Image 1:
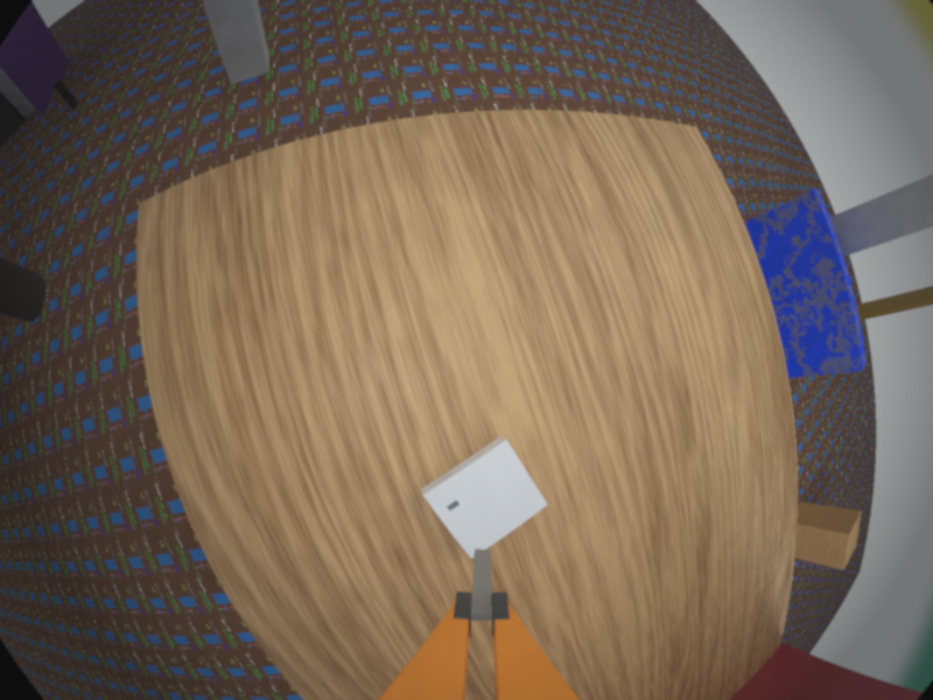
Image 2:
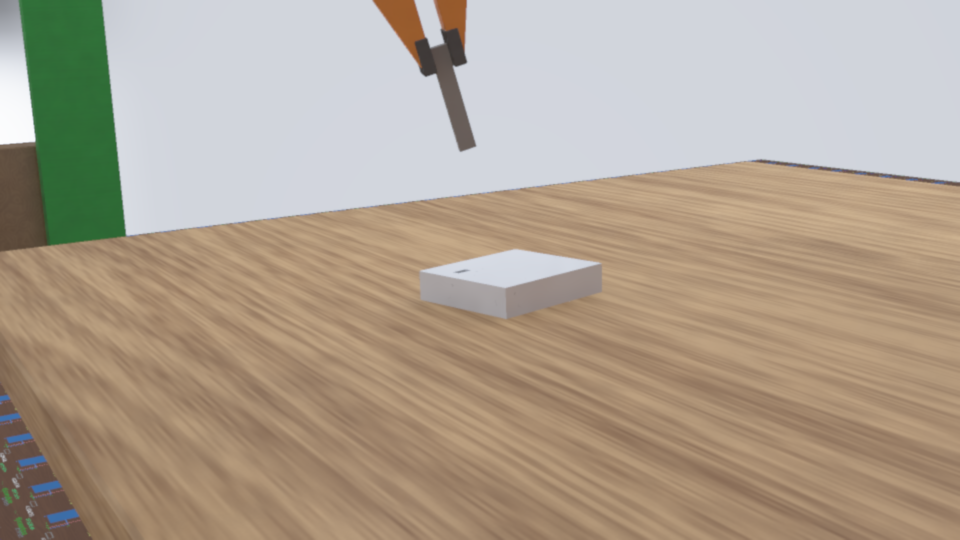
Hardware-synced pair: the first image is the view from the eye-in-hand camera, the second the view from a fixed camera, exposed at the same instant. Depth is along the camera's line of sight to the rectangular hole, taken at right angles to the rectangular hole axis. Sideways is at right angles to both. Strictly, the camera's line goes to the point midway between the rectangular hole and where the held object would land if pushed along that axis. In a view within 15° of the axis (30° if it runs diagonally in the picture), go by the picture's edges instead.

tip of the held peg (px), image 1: (482, 552)
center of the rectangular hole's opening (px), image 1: (453, 505)
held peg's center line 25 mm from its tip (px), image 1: (482, 579)
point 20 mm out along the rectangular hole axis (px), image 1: (458, 515)
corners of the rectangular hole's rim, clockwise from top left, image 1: (446, 506), (456, 499), (459, 504), (449, 511)
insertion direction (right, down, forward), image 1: [-0.26, 0.13, 0.96]
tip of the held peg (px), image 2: (467, 148)
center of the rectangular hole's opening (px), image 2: (462, 271)
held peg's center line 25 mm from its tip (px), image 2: (453, 100)
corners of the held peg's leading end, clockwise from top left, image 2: (458, 150), (474, 144), (476, 146), (460, 152)
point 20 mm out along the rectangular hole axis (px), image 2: (460, 232)
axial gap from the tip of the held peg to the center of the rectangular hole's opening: 63.0 mm
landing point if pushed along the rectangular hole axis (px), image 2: (472, 273)
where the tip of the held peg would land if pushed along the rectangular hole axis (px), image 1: (458, 514)

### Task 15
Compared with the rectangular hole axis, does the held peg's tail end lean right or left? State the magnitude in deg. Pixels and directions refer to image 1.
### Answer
17° left

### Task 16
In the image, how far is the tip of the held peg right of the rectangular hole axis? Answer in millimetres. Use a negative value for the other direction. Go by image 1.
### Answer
0.4

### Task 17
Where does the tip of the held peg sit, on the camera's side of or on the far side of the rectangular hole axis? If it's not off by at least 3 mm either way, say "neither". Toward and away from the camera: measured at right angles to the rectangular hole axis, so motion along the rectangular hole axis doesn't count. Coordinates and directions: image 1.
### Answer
far side

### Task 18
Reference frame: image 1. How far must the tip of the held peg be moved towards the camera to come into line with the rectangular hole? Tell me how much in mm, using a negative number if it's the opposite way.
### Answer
8.1

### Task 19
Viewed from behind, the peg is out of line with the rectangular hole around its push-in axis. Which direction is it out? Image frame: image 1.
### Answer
Clockwise

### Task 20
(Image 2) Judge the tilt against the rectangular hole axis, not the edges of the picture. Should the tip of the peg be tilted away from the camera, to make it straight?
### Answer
No
